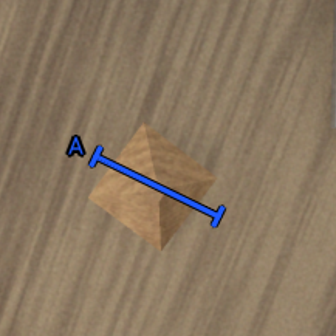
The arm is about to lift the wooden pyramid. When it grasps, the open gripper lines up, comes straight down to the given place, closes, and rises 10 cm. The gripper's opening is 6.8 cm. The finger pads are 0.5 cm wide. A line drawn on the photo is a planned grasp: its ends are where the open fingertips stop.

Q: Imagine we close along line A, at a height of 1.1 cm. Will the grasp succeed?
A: No
